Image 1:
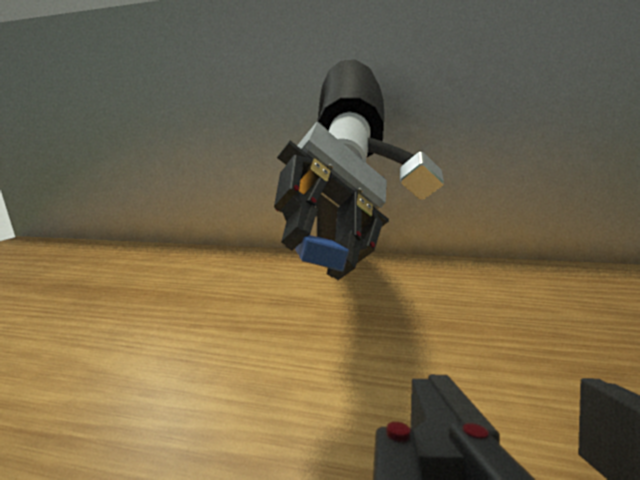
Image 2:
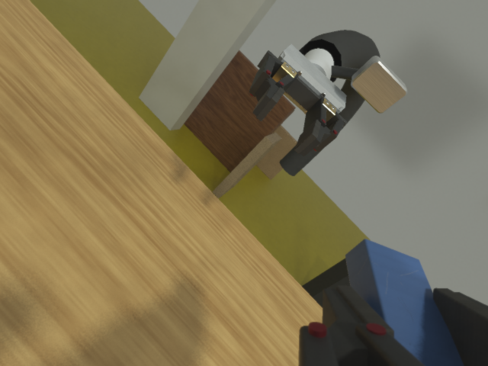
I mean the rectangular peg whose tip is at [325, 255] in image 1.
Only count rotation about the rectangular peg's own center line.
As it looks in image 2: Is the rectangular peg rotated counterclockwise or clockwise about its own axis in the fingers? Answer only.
Clockwise
